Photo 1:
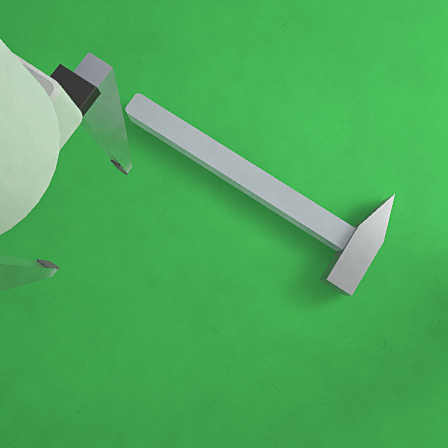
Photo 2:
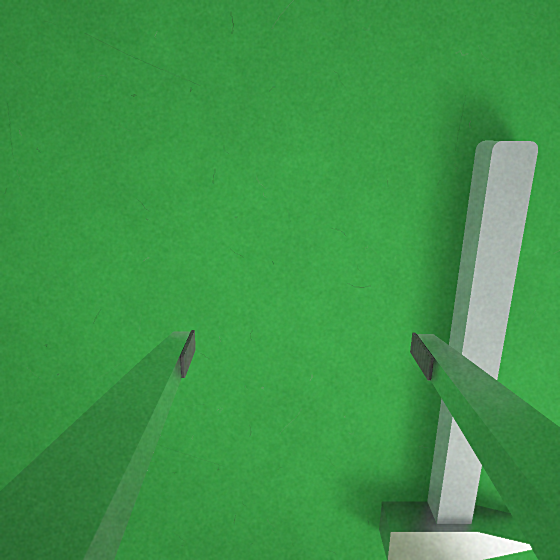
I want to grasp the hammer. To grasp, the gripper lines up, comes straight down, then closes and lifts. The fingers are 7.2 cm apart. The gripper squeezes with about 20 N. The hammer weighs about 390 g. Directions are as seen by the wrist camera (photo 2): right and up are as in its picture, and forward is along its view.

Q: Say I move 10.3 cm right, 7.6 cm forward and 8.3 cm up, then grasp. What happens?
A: It swings in the fingers, since they grip too far from its center of mass.
